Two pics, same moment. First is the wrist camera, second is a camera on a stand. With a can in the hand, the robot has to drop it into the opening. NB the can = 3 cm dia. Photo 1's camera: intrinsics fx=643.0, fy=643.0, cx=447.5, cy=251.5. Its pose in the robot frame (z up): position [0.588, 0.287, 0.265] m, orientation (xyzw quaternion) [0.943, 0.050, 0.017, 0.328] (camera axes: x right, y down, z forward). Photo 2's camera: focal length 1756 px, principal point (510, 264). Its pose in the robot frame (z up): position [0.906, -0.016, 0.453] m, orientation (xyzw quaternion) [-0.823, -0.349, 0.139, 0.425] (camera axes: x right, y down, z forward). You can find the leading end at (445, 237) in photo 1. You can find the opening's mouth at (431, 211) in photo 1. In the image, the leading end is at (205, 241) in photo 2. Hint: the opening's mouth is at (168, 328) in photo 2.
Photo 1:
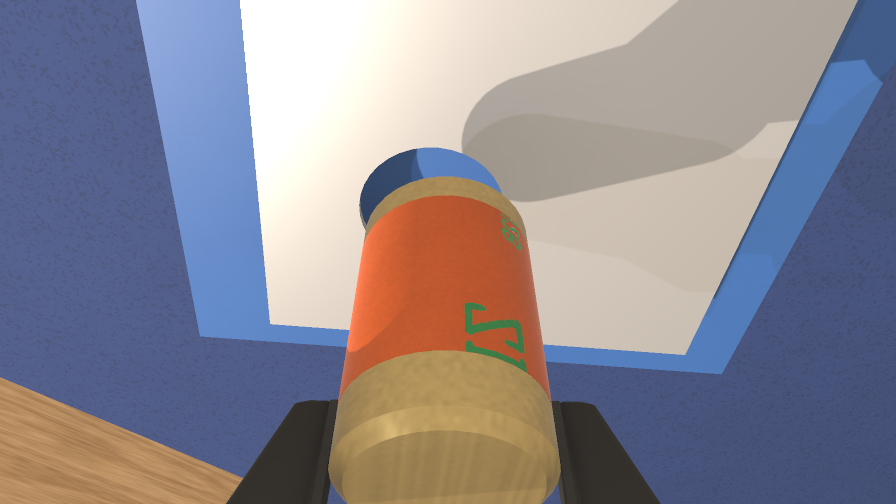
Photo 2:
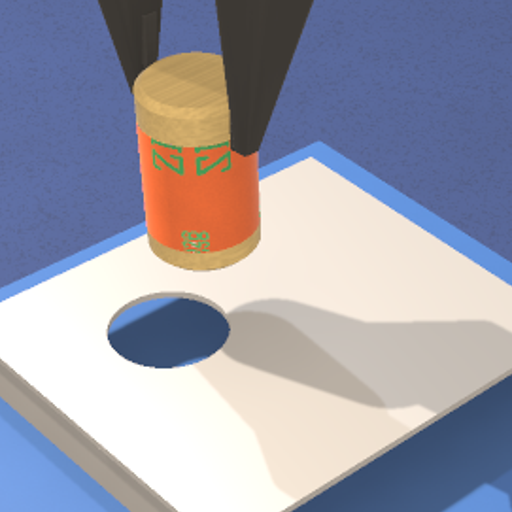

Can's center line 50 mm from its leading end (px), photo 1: (444, 480)
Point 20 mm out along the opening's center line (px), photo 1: (429, 266)
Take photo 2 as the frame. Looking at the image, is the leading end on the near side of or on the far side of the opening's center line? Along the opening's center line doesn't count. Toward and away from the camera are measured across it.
Far side
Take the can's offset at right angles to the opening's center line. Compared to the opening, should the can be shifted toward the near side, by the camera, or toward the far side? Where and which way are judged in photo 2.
Toward the near side, 5 mm.
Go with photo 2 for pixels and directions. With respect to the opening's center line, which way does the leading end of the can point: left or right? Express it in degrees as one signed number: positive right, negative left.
1
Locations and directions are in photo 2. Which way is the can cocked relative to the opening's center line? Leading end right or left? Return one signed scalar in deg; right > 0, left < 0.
1
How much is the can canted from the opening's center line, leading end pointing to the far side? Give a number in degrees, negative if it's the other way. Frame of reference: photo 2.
1
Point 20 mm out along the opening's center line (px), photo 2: (165, 271)
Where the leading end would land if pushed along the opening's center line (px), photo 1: (446, 167)
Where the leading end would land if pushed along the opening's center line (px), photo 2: (208, 314)
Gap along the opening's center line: 25 mm
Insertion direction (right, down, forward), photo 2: [-0.07, 0.80, 0.60]
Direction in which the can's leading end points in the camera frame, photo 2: [-0.05, 0.78, 0.62]
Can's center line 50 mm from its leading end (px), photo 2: (193, 83)
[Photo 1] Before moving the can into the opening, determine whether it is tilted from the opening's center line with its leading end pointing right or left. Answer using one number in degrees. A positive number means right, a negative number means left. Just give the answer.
0
